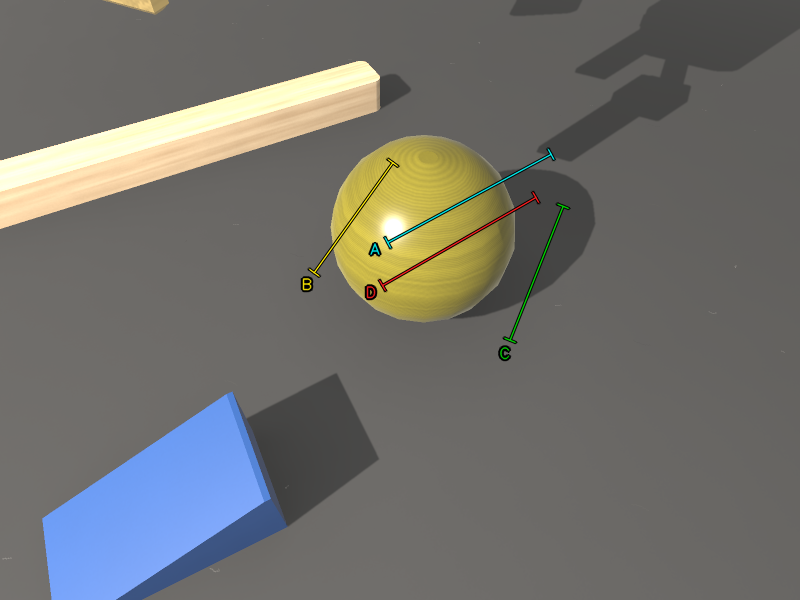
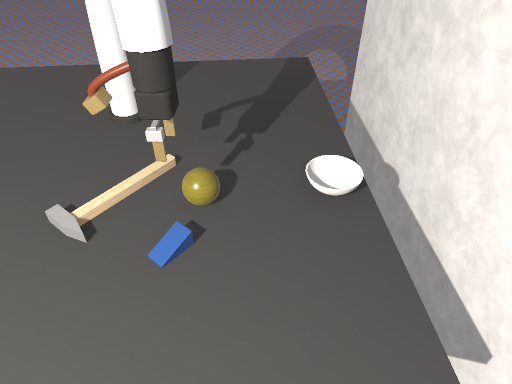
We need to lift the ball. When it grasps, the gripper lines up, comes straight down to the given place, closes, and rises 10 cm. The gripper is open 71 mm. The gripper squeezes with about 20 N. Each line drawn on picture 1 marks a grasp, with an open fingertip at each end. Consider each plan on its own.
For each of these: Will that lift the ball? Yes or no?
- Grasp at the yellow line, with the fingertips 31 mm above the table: No
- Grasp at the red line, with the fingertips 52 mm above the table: No
